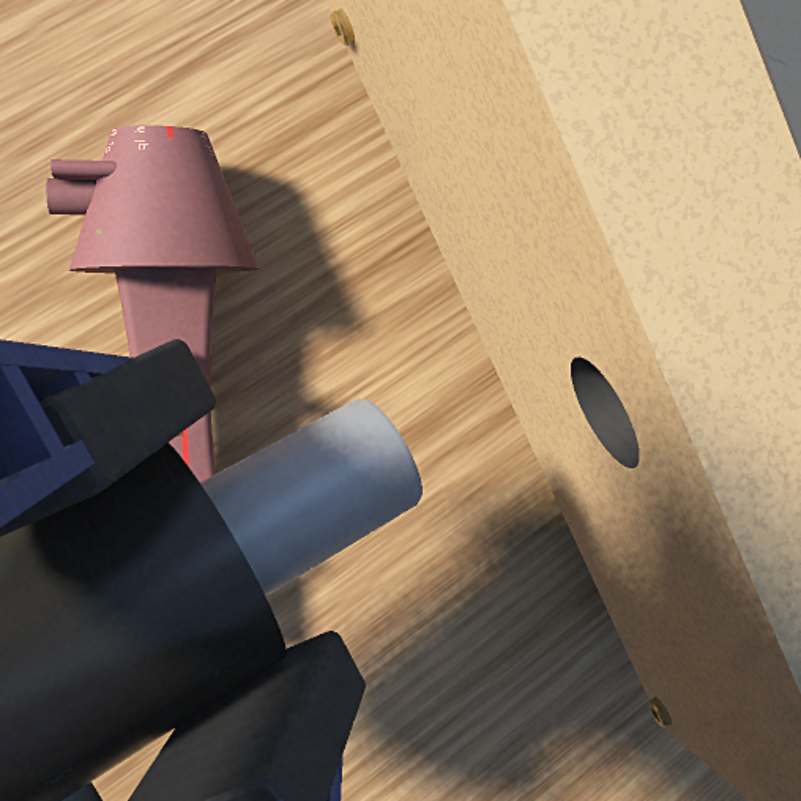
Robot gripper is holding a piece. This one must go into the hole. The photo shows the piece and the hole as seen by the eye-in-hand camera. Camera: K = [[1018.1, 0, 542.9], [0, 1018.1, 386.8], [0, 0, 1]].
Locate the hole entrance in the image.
(603, 413)
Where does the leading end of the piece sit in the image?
(389, 450)
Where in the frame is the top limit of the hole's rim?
(574, 357)
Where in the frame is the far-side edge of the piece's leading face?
(376, 460)
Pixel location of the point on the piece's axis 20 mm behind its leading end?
(230, 541)
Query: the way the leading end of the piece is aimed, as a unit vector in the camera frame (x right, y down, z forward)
[0.78, -0.45, 0.44]
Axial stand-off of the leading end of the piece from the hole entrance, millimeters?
23 mm
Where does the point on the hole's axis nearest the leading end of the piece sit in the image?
(426, 509)
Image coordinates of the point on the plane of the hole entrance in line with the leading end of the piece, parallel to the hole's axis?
(561, 361)
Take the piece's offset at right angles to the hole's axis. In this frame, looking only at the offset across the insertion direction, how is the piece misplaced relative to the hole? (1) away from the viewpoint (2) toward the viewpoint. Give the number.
1
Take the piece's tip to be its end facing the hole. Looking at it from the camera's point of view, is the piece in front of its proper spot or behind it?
behind
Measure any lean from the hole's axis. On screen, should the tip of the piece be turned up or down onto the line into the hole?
down
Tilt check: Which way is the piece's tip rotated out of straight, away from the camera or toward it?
The tip is rotated 10° away from the camera.
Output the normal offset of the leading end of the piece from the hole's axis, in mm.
9 mm
